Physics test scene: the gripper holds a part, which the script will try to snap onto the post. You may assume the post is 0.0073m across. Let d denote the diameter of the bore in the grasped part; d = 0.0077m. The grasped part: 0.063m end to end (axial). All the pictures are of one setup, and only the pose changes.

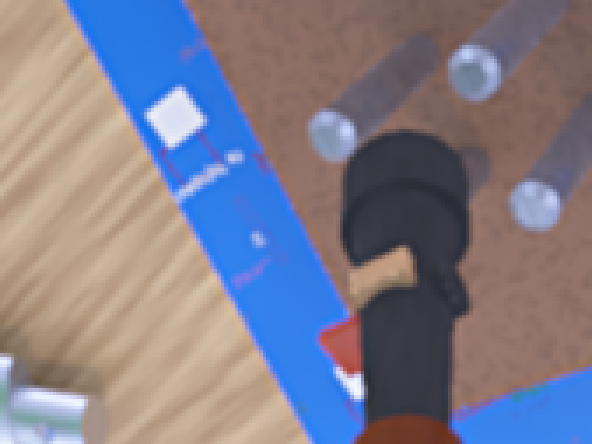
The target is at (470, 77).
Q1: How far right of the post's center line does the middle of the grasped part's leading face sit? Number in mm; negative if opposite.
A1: -0.5

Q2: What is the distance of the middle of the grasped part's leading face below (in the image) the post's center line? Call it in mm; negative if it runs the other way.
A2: 5.5

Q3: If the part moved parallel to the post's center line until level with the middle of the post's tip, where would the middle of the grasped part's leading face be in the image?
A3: (466, 117)

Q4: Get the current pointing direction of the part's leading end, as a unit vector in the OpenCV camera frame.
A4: [-0.01, -0.75, 0.66]

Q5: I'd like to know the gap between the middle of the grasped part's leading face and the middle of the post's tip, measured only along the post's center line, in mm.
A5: 25.9 mm

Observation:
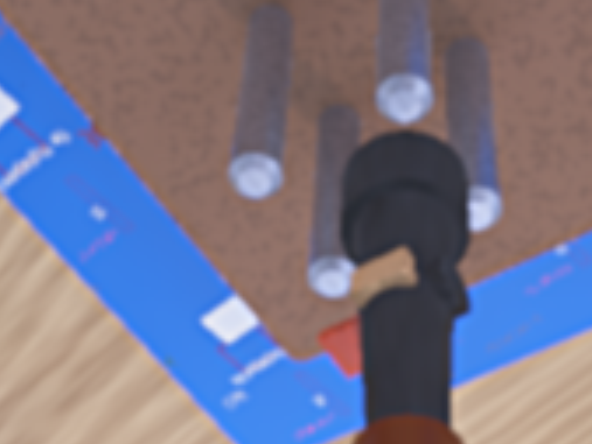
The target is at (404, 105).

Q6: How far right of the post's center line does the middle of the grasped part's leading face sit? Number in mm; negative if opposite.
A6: 0.0

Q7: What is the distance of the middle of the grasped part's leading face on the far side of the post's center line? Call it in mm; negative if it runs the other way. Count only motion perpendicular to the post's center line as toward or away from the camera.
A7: 0.0

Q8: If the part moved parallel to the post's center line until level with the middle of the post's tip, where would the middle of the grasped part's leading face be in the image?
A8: (404, 105)

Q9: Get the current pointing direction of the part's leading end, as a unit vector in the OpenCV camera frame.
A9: [-0.01, -0.75, 0.66]

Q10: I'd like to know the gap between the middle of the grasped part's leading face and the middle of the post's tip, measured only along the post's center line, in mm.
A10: 17.7 mm

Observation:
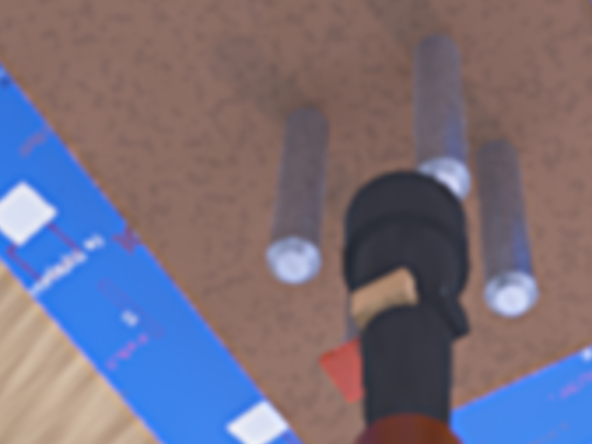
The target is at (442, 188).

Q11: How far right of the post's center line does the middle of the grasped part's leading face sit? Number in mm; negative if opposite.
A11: -4.9

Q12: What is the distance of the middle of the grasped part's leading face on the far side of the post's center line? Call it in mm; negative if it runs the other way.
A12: -1.8

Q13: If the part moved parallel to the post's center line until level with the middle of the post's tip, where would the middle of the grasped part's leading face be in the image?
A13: (405, 177)

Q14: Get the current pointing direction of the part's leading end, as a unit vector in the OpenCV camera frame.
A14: [-0.01, -0.67, 0.74]

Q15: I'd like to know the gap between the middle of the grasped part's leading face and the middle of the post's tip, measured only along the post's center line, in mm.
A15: 12.4 mm

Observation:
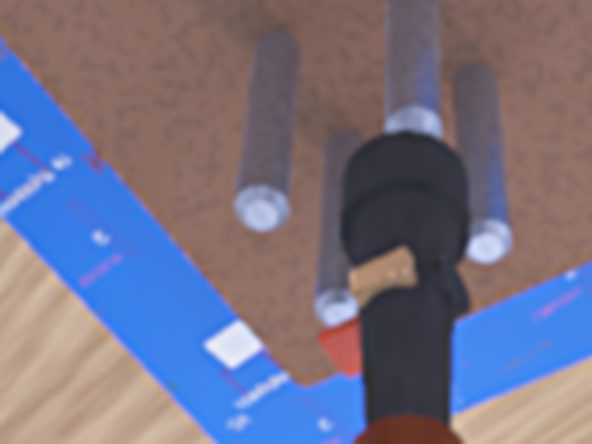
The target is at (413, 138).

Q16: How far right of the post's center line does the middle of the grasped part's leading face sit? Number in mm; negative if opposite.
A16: -1.2

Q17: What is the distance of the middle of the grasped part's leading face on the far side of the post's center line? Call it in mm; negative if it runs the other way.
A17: -0.9

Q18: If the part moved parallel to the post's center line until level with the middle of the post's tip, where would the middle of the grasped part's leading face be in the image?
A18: (404, 132)

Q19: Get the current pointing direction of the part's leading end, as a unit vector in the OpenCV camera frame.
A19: [-0.01, -0.75, 0.66]

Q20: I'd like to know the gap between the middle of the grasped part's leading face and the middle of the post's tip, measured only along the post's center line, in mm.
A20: 11.4 mm

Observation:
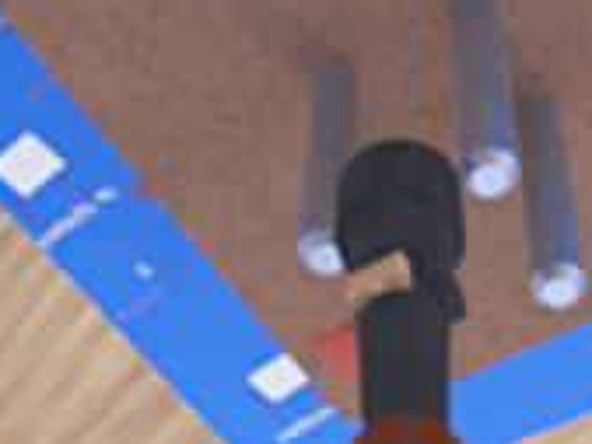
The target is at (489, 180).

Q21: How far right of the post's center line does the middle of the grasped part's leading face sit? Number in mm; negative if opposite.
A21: -11.1

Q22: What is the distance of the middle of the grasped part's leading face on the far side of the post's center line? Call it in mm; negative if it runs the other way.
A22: 0.9

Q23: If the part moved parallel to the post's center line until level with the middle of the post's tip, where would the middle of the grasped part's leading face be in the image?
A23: (399, 191)

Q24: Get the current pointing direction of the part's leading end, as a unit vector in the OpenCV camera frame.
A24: [-0.02, -0.73, 0.68]

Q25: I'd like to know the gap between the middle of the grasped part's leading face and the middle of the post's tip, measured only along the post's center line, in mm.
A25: 0.4 mm

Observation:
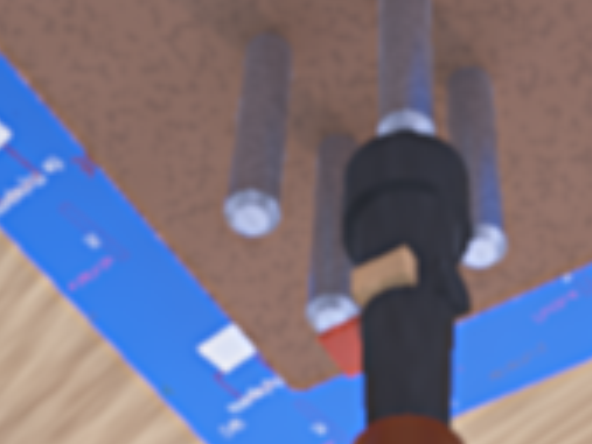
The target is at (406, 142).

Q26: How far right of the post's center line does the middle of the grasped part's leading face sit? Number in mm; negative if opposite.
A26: 0.0

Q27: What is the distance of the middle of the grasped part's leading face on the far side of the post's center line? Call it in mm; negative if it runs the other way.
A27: 0.0

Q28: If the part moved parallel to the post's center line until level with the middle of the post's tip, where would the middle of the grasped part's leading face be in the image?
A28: (405, 142)

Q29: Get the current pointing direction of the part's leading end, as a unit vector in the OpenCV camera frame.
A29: [-0.01, -0.75, 0.66]

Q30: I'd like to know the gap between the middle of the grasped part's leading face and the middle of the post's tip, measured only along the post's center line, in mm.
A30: 9.0 mm
